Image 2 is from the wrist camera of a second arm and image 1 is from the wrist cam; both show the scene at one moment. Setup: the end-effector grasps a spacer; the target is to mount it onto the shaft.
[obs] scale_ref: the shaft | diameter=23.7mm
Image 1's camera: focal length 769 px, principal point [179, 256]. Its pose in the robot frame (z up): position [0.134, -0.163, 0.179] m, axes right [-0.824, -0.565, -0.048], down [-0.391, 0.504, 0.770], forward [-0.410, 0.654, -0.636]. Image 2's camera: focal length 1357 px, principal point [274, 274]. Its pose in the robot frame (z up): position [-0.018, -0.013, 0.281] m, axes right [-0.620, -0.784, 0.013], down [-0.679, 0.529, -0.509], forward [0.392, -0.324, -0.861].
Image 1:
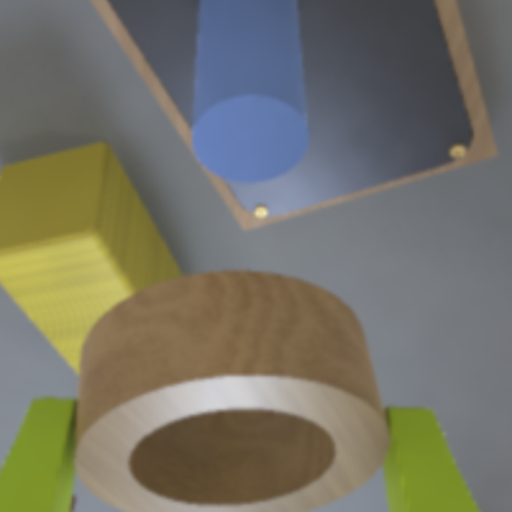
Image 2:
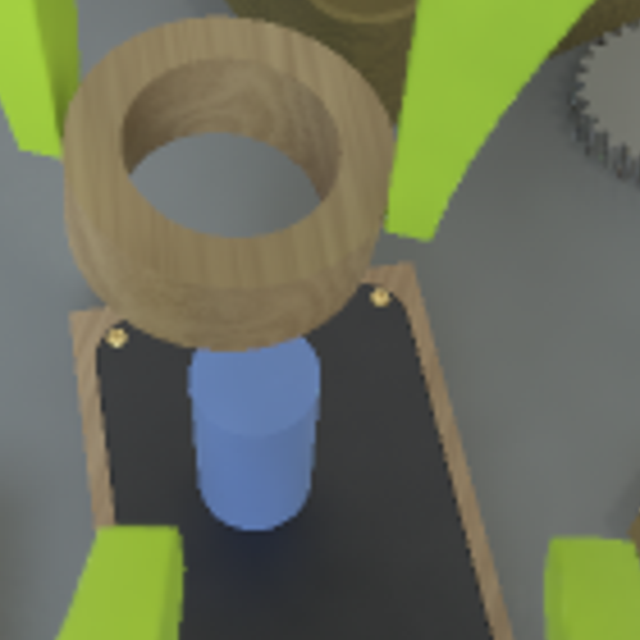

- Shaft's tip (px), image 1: [249, 141]
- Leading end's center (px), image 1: [222, 361]
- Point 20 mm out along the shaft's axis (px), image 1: [250, 213]
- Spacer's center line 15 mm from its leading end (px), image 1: [230, 445]
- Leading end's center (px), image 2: [222, 215]
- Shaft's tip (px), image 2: [254, 375]
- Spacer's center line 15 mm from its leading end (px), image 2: [230, 155]
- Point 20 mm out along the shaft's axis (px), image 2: [254, 322]
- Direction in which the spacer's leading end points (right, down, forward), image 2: [-0.11, 0.52, 0.85]
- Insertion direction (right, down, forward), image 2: [-0.01, 0.51, 0.86]
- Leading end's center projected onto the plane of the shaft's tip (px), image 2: [227, 372]
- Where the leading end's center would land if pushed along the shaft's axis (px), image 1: [225, 143]
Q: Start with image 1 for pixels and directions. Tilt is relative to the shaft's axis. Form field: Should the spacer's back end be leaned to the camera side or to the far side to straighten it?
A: The back end should be leaned 2° to the far side.
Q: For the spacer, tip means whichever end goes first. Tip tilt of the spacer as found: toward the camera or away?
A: As found, the tip is tilted 2° away from the camera.
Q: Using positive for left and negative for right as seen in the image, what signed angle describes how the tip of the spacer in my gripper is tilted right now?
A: 5°
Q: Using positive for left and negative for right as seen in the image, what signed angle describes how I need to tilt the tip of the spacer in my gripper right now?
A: -5°
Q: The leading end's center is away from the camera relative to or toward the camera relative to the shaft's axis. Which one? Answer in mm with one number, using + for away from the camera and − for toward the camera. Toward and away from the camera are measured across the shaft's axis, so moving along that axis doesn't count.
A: +0.5
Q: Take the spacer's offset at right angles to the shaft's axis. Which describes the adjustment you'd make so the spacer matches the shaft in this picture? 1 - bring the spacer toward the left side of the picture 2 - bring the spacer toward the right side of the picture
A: 2
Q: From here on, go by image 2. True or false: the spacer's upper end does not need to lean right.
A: true
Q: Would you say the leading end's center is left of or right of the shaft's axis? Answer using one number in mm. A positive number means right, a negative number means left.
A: -4.9
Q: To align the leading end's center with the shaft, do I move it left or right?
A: Right
